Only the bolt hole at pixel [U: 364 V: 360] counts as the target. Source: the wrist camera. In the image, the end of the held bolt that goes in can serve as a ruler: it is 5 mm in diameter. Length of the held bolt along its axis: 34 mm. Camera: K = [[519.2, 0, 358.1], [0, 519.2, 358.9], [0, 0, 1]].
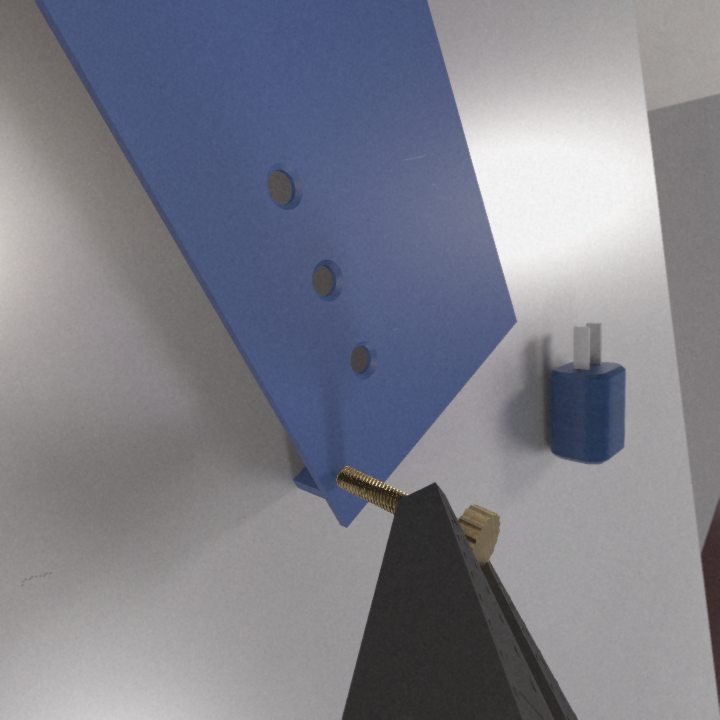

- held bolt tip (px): (343, 476)
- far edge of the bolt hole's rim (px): (373, 363)
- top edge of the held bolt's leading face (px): (346, 465)
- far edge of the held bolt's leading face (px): (349, 476)
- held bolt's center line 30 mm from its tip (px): (467, 536)
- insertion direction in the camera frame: [-0.70, -0.07, 0.71]
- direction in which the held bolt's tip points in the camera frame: [-0.77, -0.24, 0.59]
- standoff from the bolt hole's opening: 1.5 mm
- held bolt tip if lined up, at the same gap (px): (369, 360)
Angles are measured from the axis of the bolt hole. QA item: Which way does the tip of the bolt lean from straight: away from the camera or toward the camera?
The tip leans 10.3° toward the camera.
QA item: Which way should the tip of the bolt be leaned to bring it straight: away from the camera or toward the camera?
The tip should be leaned 10.3° away from the camera.
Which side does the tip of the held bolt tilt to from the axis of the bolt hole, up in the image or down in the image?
up
